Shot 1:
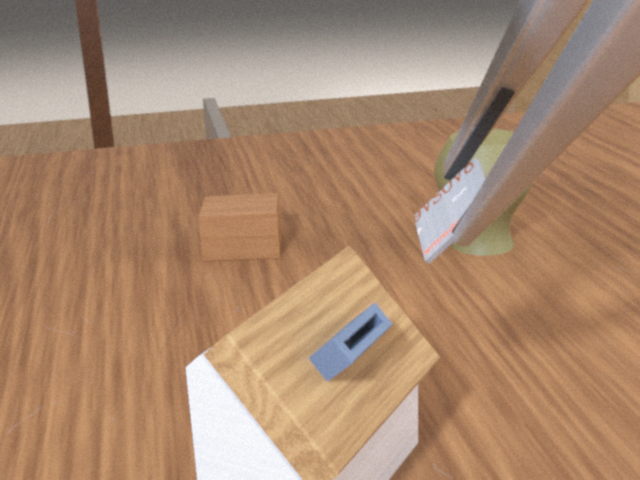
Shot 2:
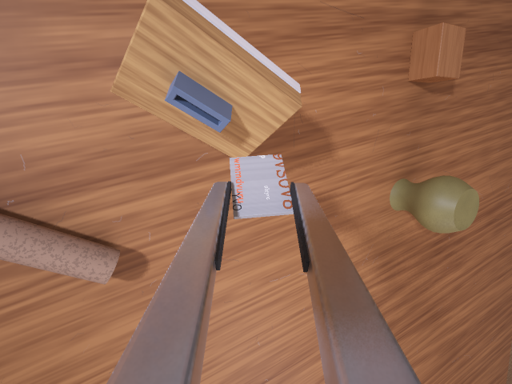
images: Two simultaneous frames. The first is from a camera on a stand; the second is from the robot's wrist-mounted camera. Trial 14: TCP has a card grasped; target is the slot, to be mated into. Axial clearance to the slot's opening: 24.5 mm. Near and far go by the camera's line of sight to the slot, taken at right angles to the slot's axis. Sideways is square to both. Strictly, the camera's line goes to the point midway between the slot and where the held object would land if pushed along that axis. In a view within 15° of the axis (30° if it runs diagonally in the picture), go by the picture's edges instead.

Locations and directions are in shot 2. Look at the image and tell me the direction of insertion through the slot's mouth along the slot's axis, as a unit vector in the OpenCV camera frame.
[0.03, -0.78, 0.62]

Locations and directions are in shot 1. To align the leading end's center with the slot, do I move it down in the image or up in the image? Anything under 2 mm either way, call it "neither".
Down

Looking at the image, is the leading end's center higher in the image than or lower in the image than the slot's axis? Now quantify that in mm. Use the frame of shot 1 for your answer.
Higher, 13.0 mm

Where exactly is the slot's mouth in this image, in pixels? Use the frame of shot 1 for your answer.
(364, 331)

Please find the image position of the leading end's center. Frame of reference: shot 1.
(421, 239)

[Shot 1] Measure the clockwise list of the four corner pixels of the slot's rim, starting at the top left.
(344, 342), (377, 313), (383, 320), (351, 350)

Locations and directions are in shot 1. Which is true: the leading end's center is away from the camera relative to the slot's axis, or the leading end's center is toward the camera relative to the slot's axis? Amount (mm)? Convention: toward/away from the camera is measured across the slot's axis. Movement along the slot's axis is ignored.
Away, 26.7 mm

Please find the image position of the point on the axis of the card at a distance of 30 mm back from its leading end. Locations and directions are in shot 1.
(480, 184)

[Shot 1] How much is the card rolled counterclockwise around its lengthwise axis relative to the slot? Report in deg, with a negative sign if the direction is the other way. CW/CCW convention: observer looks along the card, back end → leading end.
38

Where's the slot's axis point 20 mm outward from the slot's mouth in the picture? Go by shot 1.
(403, 301)

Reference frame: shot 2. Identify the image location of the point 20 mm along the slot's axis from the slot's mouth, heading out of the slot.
(192, 138)

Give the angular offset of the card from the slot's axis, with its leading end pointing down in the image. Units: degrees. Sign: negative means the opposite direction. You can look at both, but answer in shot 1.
4

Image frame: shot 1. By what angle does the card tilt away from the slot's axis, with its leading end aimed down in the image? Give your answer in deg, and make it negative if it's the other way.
4

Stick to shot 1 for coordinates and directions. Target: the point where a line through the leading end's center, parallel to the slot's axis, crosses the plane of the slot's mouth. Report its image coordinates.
(376, 275)

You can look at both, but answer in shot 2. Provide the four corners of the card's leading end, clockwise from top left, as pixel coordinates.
(229, 157), (280, 153), (280, 156), (229, 160)

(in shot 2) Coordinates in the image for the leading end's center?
(255, 157)

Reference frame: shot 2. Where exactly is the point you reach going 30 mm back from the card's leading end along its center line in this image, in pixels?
(263, 211)

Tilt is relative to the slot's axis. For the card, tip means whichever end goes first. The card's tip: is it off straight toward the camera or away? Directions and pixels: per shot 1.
Toward, by 6°.

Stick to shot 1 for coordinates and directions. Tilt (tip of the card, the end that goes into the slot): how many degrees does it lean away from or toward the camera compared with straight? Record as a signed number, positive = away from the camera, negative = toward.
-6°

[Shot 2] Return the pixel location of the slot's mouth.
(198, 111)

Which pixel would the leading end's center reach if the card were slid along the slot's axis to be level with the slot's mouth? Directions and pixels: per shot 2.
(255, 123)
